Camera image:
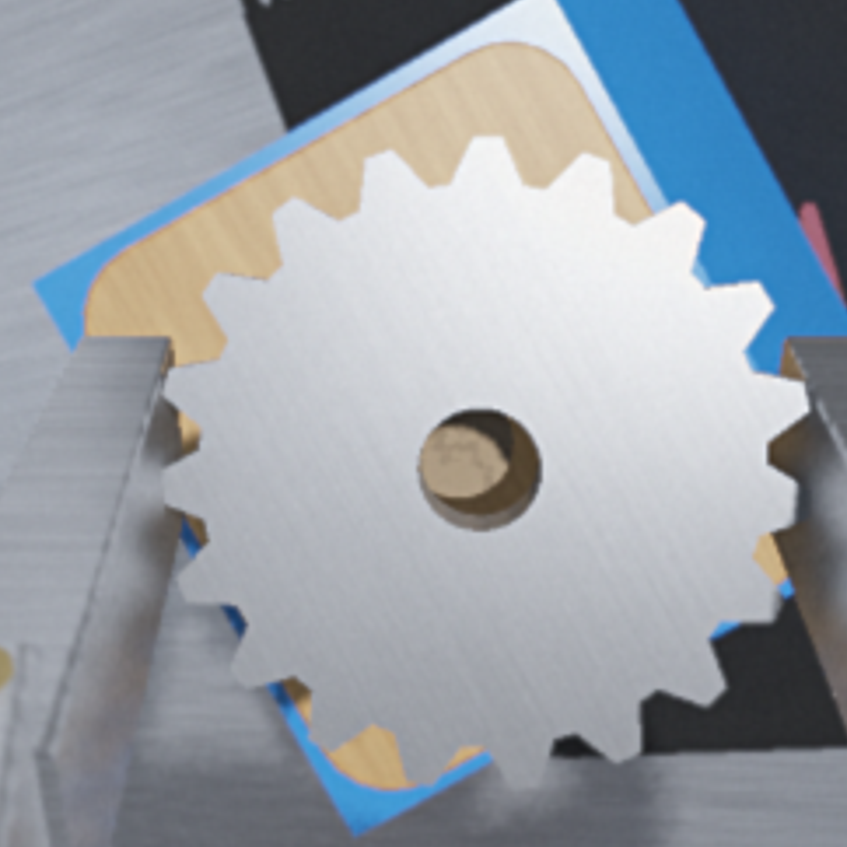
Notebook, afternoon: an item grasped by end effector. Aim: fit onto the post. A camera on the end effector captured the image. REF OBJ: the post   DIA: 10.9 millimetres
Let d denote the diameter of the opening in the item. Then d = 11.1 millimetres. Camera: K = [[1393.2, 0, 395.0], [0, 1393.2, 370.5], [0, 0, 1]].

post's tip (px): [458, 442]
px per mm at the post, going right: 10.2

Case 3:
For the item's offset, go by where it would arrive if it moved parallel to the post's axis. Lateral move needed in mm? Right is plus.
-1.8 mm

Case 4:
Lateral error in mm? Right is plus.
1.8 mm
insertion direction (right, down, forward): [0.00, -0.06, 1.00]
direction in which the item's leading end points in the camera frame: [0.06, -0.07, 1.00]

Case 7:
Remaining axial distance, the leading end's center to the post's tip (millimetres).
Hard to tell from nearly end-on: roughly 3 to 18 mm. A side view would settle it.
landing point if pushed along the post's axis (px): [476, 451]
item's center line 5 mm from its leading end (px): [479, 464]

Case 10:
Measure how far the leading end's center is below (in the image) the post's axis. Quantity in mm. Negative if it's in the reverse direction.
0.9

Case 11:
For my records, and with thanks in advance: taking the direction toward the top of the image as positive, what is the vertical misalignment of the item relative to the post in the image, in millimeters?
-0.9 mm
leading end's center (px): [479, 457]
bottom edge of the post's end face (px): [458, 497]
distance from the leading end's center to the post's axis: 2.0 mm
